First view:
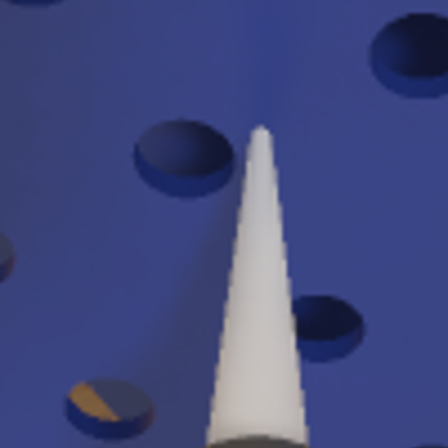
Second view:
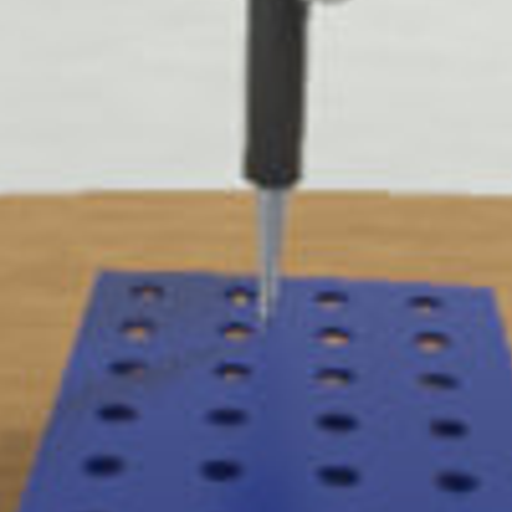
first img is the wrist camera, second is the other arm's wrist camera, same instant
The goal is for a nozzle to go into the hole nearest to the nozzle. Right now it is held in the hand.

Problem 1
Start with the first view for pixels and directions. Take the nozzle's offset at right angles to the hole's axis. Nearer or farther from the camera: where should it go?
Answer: farther
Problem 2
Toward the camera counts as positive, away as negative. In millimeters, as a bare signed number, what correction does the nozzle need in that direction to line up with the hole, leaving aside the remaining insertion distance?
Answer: -3.5
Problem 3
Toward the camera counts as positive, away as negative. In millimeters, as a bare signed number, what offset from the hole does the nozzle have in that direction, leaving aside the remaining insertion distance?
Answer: 3.5
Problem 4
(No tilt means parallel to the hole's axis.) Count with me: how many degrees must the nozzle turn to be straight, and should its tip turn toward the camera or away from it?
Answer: 2 degrees, away from the camera.
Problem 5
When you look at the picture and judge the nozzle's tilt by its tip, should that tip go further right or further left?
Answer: The tip should go further right.
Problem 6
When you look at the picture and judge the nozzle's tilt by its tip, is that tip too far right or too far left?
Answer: The tip is too far left.
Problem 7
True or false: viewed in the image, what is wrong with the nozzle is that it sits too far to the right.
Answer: True
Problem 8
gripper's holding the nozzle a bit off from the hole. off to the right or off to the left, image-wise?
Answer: to the right
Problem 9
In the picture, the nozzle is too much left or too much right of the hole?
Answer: Too much right
